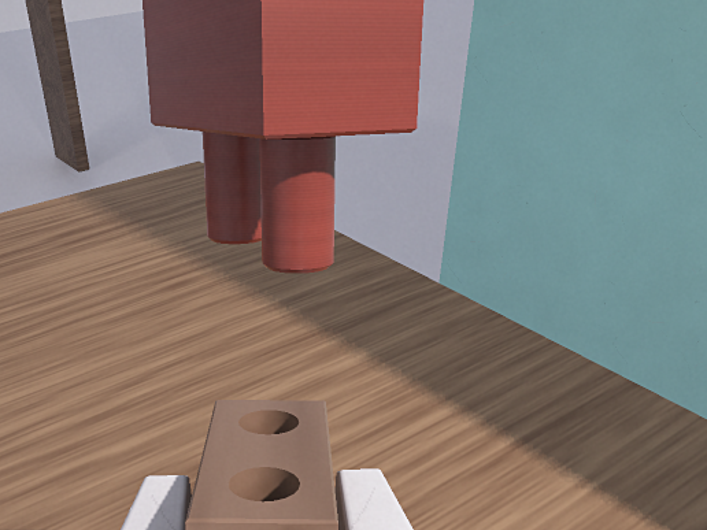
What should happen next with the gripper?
Turn the gripped object 25° clockwise, as seen from its rear end. Then guide it straight in.
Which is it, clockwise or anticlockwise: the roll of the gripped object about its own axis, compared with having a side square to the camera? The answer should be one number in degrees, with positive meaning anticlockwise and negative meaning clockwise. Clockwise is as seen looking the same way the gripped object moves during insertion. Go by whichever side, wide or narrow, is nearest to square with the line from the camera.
23
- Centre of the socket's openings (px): [266, 450]
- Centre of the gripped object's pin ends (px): [265, 251]
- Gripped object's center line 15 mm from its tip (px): [262, 132]
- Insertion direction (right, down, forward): [0.01, 0.92, 0.39]
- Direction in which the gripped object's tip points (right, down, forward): [0.02, 0.92, 0.38]
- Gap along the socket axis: 29.6 mm
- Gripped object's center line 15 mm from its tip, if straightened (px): [264, 132]
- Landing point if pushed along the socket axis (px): [266, 450]
